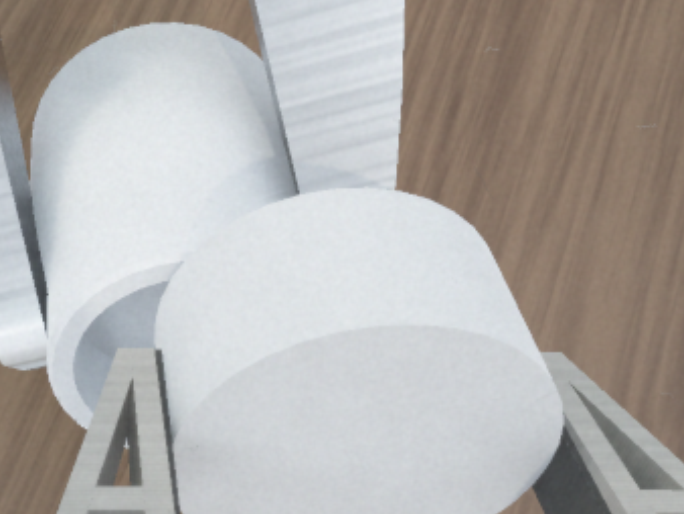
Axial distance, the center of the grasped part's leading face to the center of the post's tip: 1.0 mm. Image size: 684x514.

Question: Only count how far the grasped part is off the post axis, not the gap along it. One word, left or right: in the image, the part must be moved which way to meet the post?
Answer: left
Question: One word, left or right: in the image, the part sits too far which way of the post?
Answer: right
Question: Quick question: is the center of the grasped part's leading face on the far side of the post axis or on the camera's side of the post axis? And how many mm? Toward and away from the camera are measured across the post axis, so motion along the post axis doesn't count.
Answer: camera's side, 4.5 mm
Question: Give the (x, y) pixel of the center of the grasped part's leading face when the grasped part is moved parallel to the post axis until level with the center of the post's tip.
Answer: [321, 318]
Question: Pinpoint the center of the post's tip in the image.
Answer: [190, 367]
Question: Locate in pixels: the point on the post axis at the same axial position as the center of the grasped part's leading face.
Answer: [191, 372]
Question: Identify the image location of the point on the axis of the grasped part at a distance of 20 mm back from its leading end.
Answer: [353, 436]
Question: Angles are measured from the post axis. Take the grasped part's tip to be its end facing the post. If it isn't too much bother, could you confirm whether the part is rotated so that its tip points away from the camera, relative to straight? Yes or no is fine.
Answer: No
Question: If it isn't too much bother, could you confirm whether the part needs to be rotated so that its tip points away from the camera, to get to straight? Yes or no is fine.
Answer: Yes
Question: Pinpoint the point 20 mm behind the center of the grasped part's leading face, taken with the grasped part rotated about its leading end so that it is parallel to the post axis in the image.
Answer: [354, 433]
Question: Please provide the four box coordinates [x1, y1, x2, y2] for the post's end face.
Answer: [53, 260, 329, 455]
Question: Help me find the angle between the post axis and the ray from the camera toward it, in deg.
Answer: 46°
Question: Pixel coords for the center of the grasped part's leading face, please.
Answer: [322, 322]
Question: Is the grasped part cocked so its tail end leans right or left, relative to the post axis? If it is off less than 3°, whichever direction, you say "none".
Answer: none
